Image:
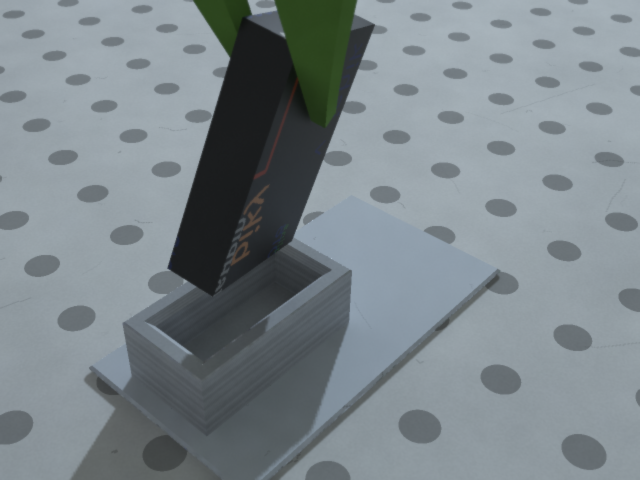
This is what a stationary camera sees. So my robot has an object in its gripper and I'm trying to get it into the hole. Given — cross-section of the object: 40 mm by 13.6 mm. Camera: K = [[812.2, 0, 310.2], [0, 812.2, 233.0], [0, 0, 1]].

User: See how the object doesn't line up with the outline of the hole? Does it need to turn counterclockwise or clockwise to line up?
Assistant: clockwise
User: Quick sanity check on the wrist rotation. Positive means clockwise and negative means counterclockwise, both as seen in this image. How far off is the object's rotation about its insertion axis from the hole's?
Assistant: -13°
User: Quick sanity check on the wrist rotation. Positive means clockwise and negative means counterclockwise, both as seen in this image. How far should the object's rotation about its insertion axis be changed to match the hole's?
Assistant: 13°
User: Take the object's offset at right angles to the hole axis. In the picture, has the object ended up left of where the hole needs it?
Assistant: Yes
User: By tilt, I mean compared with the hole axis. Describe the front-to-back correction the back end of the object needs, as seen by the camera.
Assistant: Leaning toward the camera
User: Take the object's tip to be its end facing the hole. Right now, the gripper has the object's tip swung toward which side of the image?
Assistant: Left
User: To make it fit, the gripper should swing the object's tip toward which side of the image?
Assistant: Right
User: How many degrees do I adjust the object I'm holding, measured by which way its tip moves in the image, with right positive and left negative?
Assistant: 19°
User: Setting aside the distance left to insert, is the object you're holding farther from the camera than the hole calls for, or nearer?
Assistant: Nearer
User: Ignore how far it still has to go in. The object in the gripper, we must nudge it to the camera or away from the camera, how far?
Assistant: Away from the camera, 2.1 mm.
